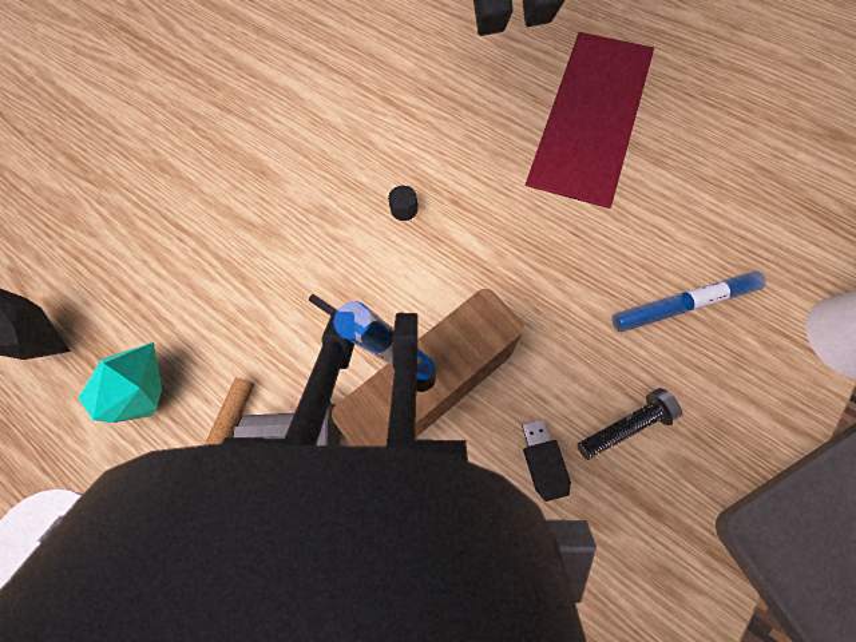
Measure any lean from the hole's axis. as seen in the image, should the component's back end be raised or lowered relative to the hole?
it should be raised.
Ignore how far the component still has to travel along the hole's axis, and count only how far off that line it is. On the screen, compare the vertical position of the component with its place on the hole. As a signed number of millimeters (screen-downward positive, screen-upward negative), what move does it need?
+3.7 mm
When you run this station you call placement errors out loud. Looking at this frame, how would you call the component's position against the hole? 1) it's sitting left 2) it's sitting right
2
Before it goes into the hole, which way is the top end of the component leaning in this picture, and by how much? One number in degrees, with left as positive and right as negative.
10°
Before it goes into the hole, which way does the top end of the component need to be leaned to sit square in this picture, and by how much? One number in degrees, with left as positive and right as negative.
-10°
